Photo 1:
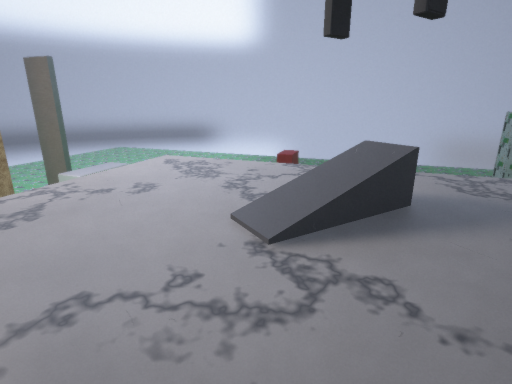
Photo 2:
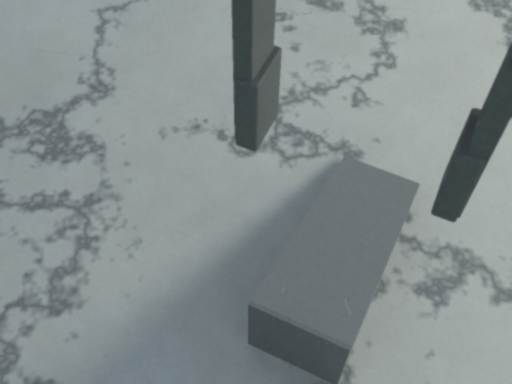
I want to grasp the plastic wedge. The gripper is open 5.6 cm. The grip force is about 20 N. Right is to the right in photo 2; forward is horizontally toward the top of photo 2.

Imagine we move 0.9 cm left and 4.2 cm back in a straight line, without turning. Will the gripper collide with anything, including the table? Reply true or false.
false
